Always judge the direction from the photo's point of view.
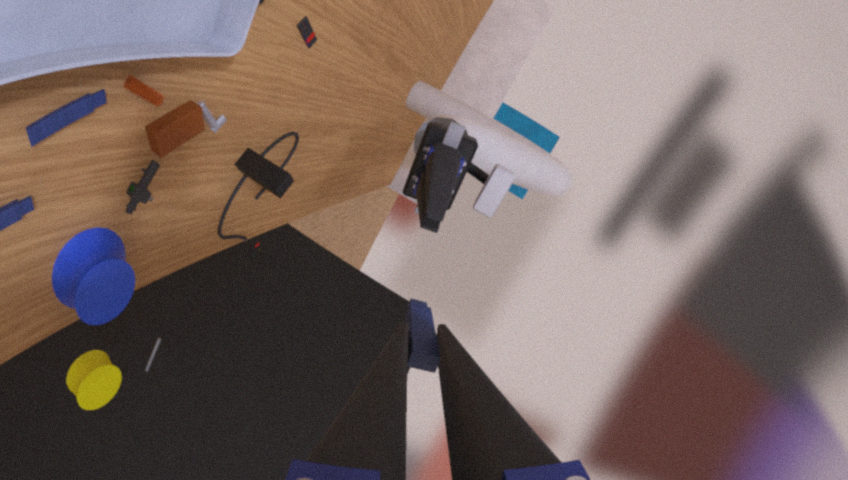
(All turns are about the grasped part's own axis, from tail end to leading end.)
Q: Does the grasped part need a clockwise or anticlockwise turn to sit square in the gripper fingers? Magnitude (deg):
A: anticlockwise, 13°
